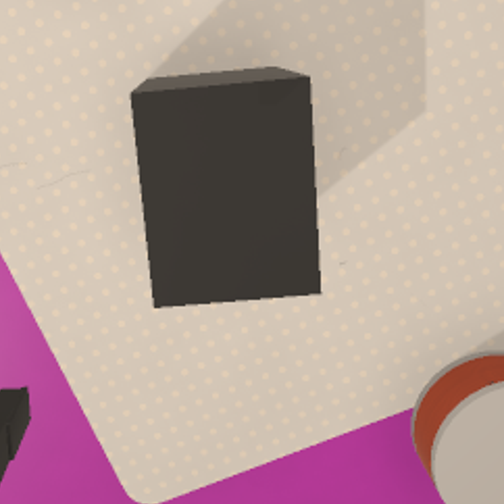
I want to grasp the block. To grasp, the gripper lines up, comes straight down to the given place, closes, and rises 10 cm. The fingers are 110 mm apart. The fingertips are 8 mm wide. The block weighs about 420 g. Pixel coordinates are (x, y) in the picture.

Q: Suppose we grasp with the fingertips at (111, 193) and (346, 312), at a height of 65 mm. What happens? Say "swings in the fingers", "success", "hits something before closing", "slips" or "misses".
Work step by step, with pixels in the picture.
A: Way in: clear.
The fingers overlap it by 29 mm from their tips.
They meet a corner or a slope.
That's too steep for friction to hold.
Answer: slips
